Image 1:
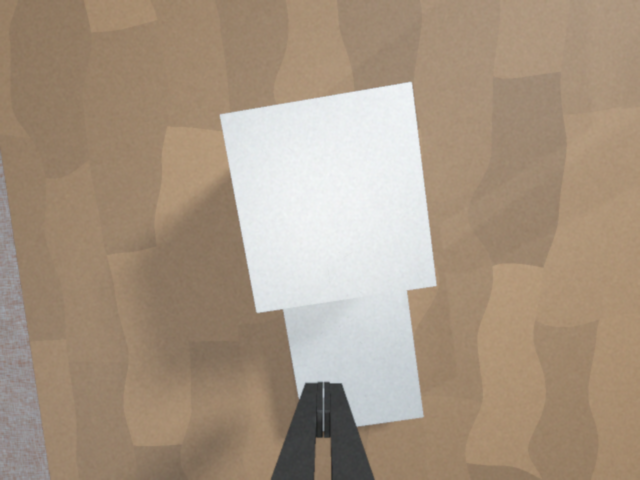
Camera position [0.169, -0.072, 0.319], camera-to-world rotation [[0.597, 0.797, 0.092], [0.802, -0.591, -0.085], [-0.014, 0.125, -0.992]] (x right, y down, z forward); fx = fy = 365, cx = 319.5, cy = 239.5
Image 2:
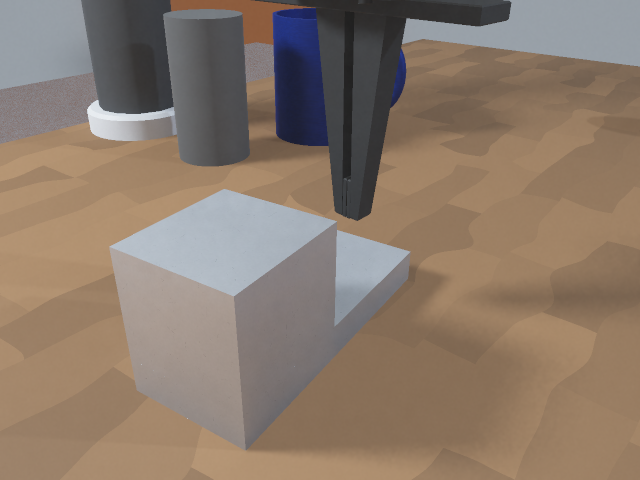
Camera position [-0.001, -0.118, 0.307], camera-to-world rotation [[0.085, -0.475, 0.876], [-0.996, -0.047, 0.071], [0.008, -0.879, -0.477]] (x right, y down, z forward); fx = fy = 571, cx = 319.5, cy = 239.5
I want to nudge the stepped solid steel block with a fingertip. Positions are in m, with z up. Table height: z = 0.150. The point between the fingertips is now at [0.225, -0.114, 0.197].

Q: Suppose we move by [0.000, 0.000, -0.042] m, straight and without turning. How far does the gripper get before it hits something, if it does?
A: About 0.032 m

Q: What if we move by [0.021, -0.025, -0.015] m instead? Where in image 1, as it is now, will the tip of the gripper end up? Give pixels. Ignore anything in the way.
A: [306, 446]

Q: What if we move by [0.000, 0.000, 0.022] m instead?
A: [323, 434]
